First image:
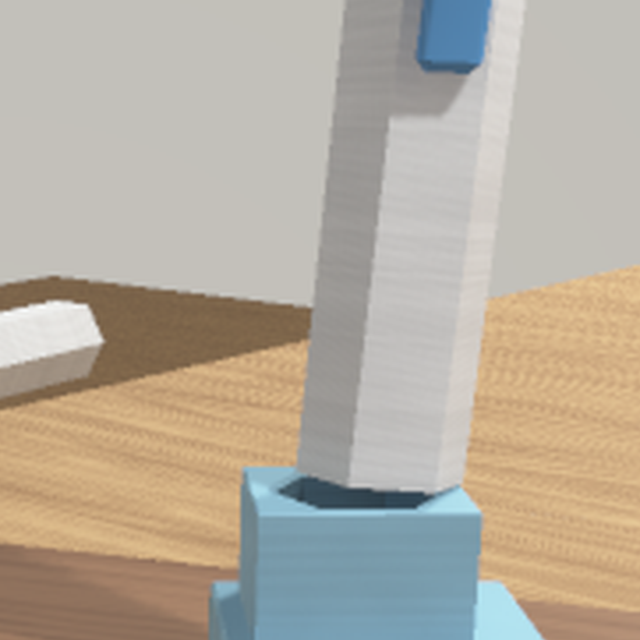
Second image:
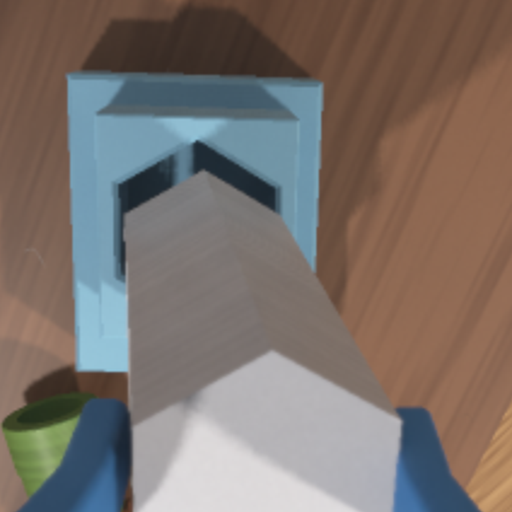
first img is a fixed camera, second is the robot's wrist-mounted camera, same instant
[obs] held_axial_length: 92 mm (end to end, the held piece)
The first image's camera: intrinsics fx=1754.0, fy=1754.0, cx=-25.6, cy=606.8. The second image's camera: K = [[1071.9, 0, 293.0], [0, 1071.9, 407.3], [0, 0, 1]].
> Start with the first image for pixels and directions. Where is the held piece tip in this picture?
(379,477)
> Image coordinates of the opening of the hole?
(355,488)
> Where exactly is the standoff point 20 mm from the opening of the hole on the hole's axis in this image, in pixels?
(360,387)
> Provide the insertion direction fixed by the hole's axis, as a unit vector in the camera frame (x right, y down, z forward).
[0.02, 0.95, 0.32]
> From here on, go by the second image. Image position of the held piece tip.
(202,258)
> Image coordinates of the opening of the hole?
(197,232)
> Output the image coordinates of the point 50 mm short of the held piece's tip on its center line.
(229,354)
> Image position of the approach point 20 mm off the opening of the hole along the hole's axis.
(196,252)
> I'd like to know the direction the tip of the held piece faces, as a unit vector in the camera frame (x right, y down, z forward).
[-0.15, -0.40, 0.90]
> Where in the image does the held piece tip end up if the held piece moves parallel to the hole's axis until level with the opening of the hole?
(203,256)
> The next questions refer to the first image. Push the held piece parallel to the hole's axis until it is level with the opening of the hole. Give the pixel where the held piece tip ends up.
(378,486)
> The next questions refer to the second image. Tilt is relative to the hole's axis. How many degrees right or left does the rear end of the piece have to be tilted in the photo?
5° left.
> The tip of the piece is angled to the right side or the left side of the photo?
It is angled to the left side.
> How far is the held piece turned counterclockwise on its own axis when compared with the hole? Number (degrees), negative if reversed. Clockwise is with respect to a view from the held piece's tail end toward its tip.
0
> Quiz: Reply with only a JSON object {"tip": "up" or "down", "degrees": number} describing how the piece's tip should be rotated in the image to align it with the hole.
{"tip": "down", "degrees": 5}
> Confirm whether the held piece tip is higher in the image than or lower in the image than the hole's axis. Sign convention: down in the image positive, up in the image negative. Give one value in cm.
0.46
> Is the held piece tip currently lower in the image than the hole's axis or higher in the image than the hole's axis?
Lower
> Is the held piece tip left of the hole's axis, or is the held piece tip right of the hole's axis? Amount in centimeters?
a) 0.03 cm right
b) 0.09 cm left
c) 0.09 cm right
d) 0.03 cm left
c
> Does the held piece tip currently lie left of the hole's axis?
No
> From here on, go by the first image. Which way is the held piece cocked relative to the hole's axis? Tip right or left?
Left
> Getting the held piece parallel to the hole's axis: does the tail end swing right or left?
Left
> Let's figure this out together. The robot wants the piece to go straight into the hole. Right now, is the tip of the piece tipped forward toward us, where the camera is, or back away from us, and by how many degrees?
Forward toward us, 5 degrees.
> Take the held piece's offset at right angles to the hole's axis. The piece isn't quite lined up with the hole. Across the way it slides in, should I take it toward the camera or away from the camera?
toward
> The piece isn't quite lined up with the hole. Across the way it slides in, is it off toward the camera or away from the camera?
away
